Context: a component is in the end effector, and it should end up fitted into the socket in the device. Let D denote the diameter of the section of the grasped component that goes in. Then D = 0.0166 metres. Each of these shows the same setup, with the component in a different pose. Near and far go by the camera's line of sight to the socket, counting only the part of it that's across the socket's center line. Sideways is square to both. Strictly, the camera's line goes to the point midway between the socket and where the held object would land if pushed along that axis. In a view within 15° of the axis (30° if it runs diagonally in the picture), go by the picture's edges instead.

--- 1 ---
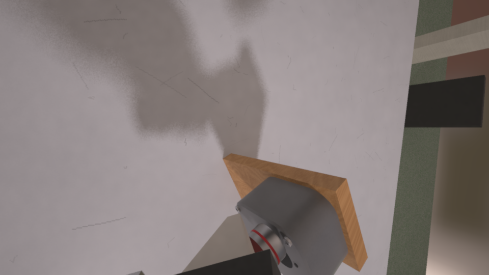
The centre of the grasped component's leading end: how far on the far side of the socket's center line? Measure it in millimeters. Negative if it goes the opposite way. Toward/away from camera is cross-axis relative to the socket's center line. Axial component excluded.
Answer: -14.1
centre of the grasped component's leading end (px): (272, 238)
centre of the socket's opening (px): (276, 250)

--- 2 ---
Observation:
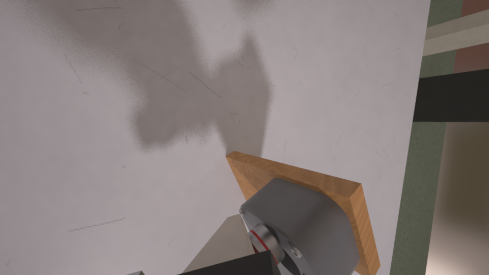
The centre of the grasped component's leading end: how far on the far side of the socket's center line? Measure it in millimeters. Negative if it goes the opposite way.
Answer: -10.8
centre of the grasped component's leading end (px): (271, 239)
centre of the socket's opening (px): (283, 258)

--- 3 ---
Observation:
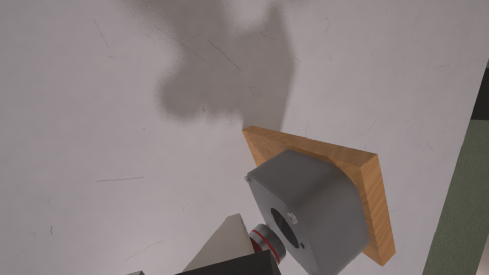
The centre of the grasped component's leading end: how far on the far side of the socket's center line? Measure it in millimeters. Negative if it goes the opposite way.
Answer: 2.9
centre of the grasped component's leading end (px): (272, 238)
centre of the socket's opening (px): (283, 227)

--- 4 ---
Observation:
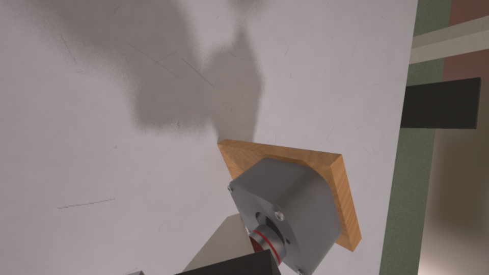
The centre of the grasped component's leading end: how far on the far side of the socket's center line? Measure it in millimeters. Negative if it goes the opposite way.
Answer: -4.1
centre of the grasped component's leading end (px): (272, 239)
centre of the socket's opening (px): (269, 228)
